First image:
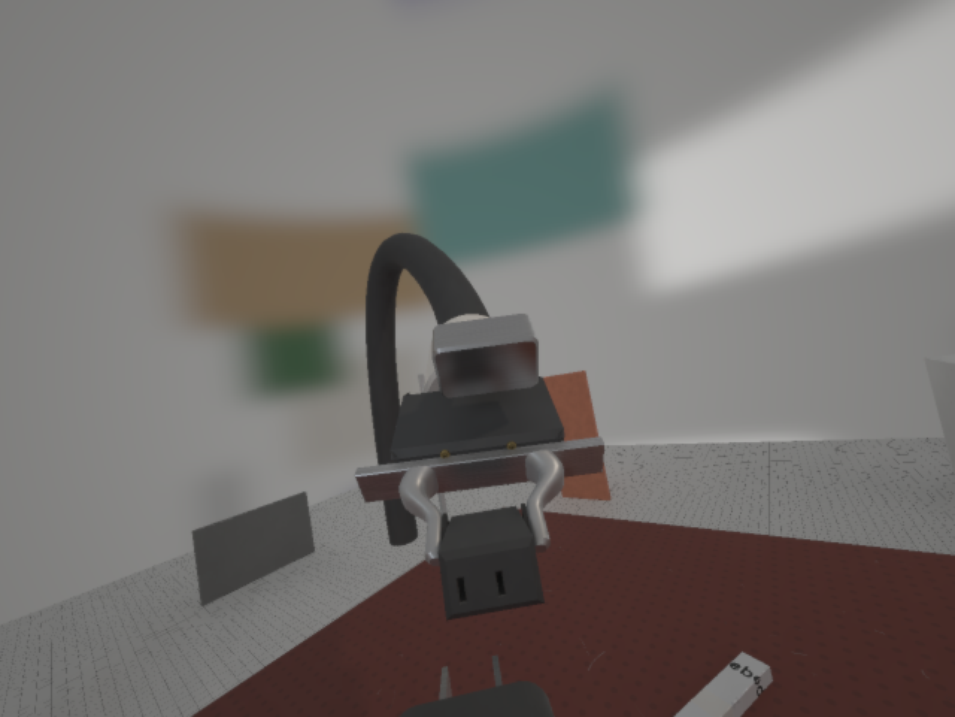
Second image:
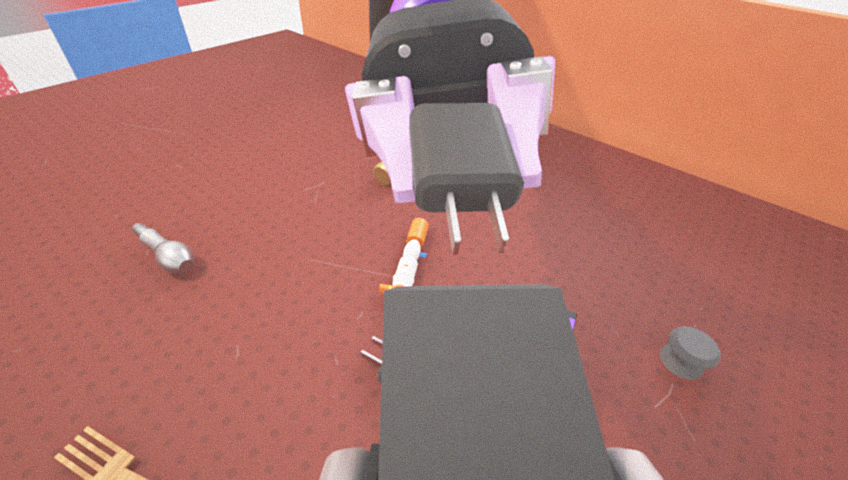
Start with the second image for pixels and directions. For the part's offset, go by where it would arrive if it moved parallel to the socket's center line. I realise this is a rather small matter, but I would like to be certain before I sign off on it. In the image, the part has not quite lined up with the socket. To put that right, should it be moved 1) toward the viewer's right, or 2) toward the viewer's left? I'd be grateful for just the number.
2
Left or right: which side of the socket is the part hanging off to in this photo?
right
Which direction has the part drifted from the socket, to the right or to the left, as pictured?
It has drifted to the right.
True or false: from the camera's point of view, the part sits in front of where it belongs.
False
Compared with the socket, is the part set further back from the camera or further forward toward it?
Further back
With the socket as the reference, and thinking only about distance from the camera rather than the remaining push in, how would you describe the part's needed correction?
Closer to the camera
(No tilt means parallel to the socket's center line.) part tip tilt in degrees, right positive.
3
